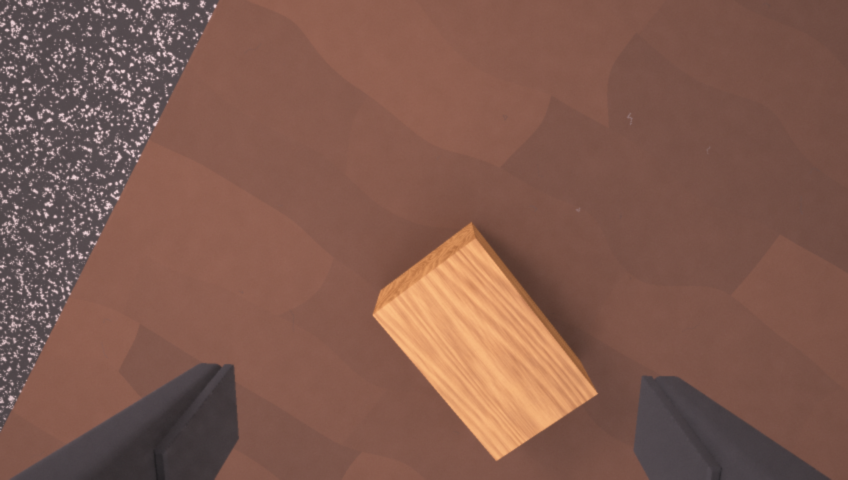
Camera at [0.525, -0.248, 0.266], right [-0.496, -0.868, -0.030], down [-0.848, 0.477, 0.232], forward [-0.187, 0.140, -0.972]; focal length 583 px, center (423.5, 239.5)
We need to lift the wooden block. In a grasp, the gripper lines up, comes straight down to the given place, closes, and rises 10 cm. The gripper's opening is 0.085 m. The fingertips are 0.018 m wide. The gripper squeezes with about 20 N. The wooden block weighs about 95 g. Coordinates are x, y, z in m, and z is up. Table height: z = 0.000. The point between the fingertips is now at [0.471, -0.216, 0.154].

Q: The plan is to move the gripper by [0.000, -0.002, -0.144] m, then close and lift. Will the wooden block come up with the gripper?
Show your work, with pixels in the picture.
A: Open fingertips: [349, 240] and [537, 244]
Their height above the table: 0.010 m
Way in: clear.
The fingers overlap it by 0.023 m from their tips.
They meet a corner or a slope.
That's too steep for friction to hold.
Answer: No

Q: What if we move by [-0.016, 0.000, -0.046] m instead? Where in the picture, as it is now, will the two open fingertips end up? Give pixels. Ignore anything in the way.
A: [319, 368] and [608, 376]

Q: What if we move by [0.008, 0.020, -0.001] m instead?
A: [141, 410] and [532, 421]

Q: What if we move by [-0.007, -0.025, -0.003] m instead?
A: [354, 371] and [755, 383]

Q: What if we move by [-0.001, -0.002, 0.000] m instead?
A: [248, 401] and [648, 413]

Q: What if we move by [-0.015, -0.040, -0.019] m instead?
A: [434, 341] and [791, 350]

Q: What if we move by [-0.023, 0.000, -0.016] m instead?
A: [310, 444] and [656, 454]
